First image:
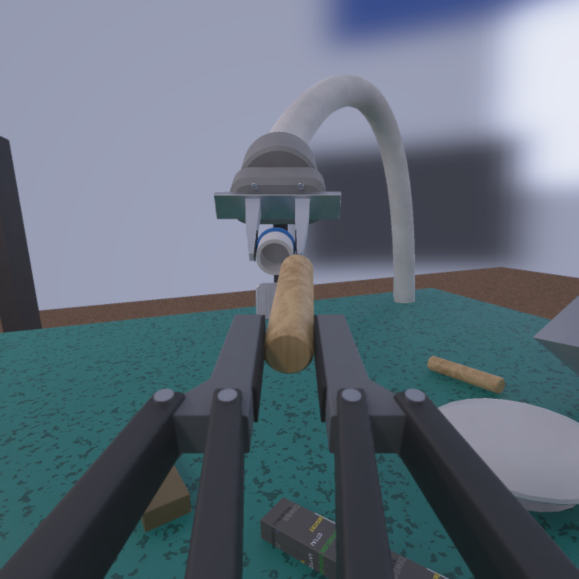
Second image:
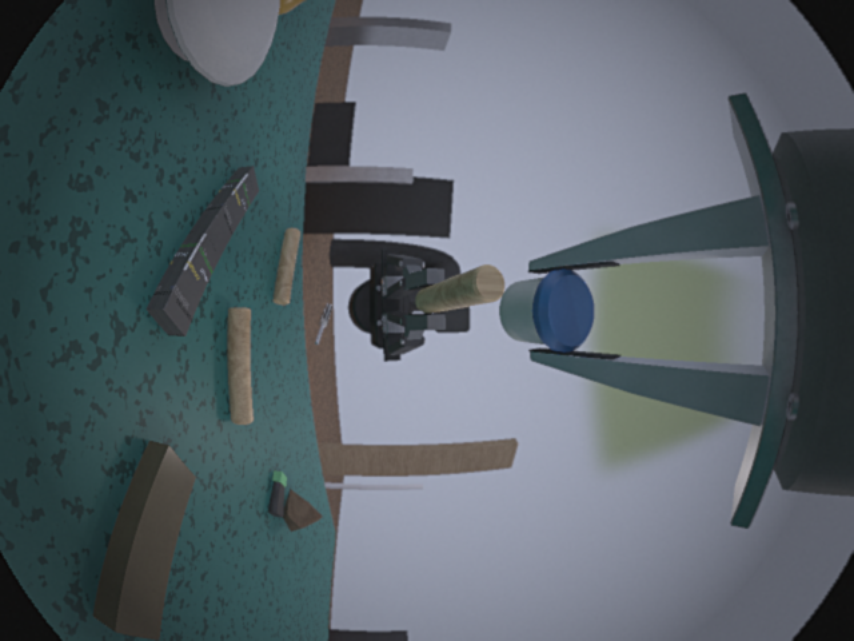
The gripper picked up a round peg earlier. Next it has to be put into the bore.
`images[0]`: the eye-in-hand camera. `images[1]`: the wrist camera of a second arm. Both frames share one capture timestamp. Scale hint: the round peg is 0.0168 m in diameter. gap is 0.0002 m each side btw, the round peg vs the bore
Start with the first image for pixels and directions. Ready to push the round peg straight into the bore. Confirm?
Not yet. Swing the round peg's rear end 3.1° to the right, pivoting on its tip. Move the round peg 12 mm to the left and 2 mm away from the viewer. Then guide it straight in.
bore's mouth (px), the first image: (274, 257)
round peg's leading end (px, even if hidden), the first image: (297, 269)
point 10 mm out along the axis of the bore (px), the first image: (274, 263)
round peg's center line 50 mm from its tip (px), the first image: (292, 312)
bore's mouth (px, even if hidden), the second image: (524, 311)
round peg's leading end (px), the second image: (490, 282)
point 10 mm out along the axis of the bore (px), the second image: (508, 311)
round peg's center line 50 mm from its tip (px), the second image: (444, 295)
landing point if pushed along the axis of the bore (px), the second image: (526, 276)
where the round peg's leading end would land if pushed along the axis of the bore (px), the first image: (296, 255)
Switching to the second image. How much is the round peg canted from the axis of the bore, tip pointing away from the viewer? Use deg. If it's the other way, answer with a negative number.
0.6
